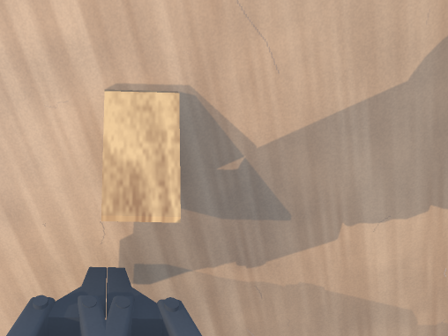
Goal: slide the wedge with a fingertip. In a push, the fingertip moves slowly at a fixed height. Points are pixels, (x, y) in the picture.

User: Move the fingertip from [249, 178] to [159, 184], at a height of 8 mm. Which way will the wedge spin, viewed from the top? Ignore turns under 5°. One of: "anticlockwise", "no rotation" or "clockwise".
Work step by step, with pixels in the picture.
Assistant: In the picture, it goes mostly left.
The center of mass is at [139, 163].
The push's line passes below the center of mass.
Pushing left, below the center of mass, turns it clockwise.
Answer: clockwise
